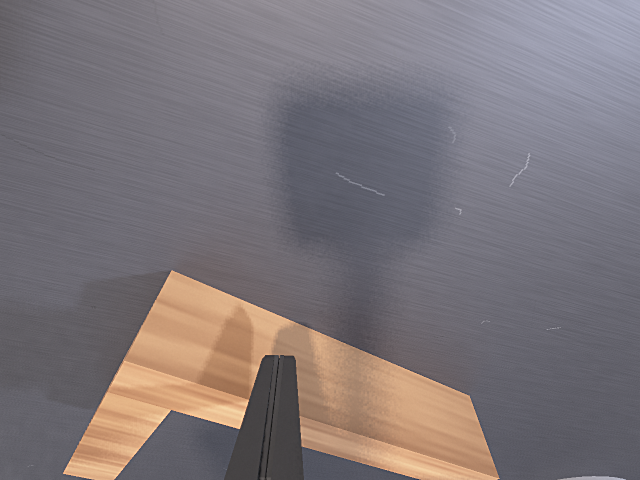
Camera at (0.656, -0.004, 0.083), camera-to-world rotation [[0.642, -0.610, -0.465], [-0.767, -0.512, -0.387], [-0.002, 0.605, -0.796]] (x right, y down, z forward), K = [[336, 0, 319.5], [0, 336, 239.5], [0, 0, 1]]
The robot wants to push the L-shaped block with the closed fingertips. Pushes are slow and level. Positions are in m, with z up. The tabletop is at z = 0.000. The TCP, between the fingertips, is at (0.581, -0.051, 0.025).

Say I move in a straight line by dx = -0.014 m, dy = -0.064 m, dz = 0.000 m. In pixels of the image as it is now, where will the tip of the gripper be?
(390, 436)

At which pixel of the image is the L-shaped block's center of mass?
(266, 395)

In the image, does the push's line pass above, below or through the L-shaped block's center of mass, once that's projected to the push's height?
Above it

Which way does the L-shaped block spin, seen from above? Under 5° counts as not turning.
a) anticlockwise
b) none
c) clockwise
c
